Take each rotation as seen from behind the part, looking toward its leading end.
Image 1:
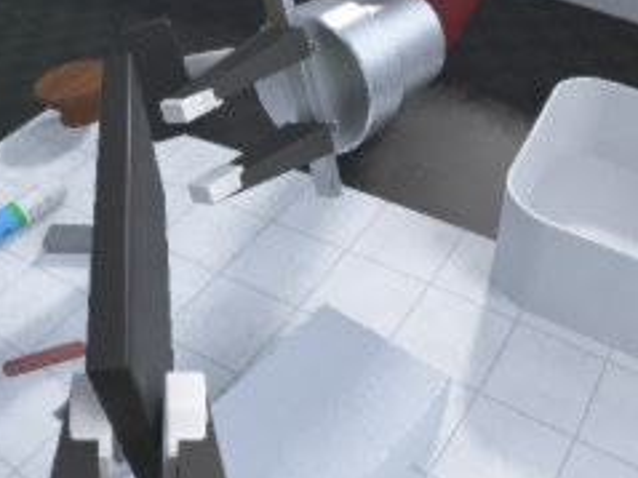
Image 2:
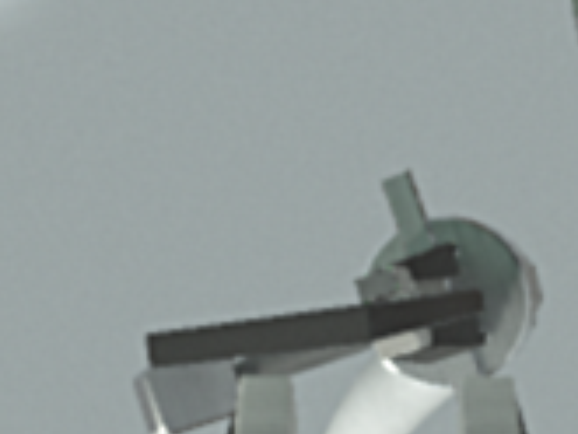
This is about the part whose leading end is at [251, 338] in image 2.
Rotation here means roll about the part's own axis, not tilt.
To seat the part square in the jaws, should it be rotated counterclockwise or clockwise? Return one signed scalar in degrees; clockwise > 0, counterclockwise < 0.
+12
